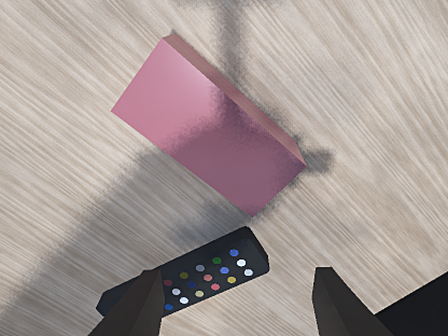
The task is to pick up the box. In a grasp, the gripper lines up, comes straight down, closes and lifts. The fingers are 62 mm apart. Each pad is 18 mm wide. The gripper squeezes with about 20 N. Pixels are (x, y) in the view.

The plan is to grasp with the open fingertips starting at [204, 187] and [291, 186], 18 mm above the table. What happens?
It slips out as the fingers close.
